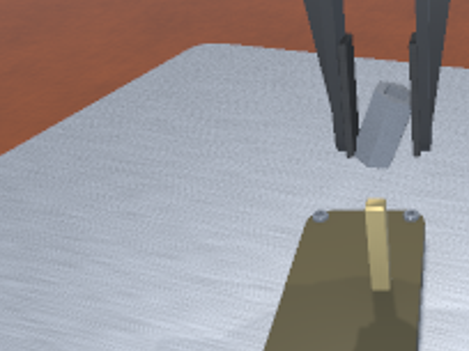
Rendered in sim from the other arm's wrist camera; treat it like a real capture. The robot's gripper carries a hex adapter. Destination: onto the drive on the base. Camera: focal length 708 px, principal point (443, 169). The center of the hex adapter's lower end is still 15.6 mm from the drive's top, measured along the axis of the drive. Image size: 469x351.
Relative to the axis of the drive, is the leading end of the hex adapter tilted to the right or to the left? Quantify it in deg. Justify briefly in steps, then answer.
Leading end at (372, 156)
20 mm back along its center line: (392, 103)
If it were straight, that would be at (367, 98)
The difference has a component of 24.4 px to the right
At about 3.34 px/mm, that's 24.4 / 3.34 = 7.3 mm
Its upper end leans asin(7.3 / 20) = 21° that way, so its leading end points to the left
=> left, 21 degrees

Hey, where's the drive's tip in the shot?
(375, 202)

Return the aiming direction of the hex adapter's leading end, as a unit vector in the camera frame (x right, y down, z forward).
[-0.35, 0.80, 0.49]

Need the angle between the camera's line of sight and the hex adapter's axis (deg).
60 degrees

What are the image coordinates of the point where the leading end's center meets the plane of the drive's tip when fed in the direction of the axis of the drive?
(375, 198)
